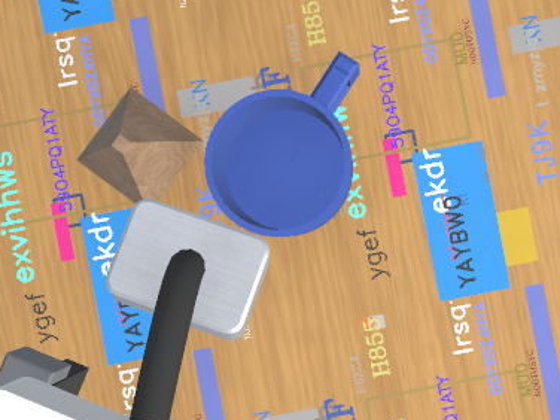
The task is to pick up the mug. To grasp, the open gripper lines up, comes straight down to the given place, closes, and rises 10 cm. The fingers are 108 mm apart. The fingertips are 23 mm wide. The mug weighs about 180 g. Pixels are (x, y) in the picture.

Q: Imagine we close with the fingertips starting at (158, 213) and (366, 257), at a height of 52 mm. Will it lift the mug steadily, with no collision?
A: No
